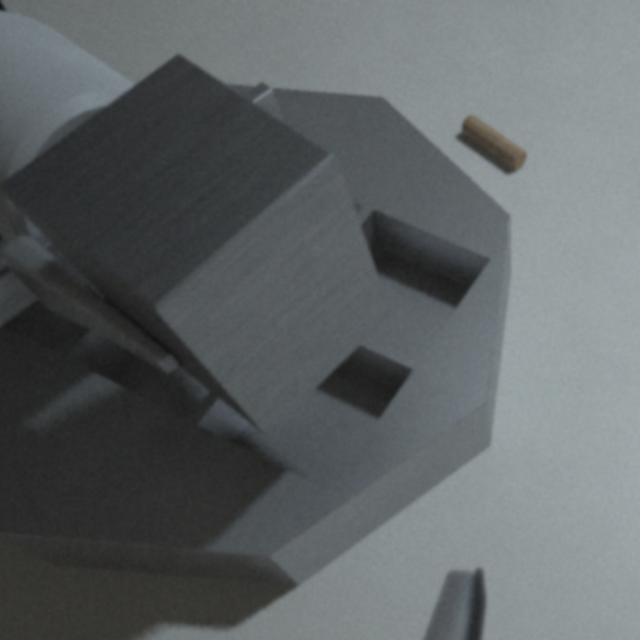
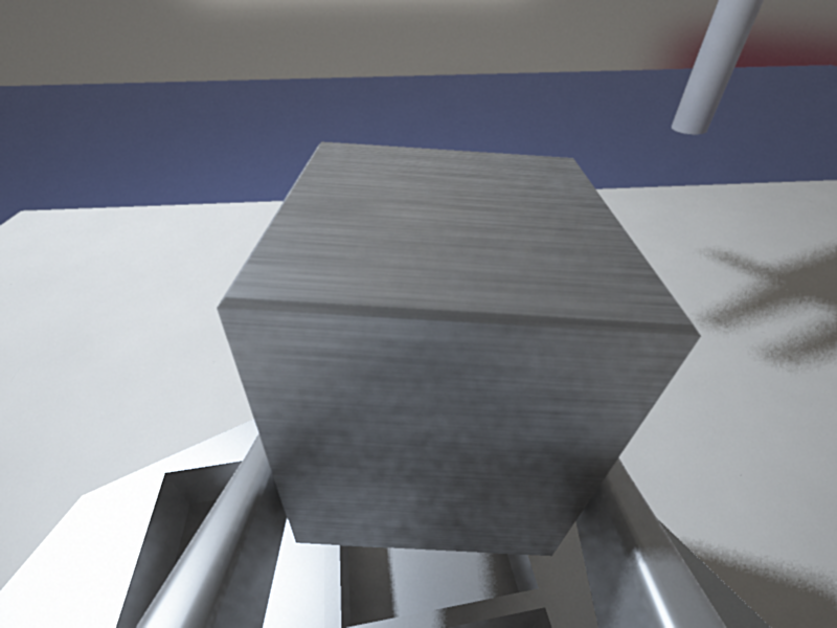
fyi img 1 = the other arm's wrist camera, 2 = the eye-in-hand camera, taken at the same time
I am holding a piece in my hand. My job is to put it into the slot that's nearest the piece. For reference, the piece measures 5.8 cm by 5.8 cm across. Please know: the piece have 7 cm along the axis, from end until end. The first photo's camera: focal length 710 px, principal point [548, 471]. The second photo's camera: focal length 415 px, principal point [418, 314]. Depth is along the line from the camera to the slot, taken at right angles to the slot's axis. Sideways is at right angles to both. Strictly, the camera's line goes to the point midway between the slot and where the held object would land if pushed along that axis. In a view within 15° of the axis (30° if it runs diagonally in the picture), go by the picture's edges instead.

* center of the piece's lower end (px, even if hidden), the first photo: [270, 327]
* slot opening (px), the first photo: [308, 396]
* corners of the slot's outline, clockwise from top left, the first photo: [289, 312], [413, 369], [329, 490], [197, 424]
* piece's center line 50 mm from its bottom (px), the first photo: [204, 225]
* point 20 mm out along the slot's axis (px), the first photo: [293, 368]
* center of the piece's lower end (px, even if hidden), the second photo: [425, 439]
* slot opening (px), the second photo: [425, 508]
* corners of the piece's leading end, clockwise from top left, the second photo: [342, 360], [510, 370], [546, 553], [301, 540]
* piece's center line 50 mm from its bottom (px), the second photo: [441, 299]
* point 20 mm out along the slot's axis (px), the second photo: [425, 479]
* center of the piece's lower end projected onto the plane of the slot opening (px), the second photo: [425, 510]
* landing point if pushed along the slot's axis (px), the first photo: [306, 395]

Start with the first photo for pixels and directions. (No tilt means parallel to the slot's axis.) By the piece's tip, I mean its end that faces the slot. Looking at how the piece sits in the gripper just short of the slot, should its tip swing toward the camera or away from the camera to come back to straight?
Its tip should swing 2° toward the camera.

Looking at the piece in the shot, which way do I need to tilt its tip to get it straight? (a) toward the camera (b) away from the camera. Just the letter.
a

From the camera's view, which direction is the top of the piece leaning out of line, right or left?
Left

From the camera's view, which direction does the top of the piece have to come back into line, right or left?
Right

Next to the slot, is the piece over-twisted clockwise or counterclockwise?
clockwise

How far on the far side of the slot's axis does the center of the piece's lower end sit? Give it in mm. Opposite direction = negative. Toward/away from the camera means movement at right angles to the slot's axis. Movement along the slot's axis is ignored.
1

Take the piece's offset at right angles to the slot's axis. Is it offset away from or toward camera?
Away
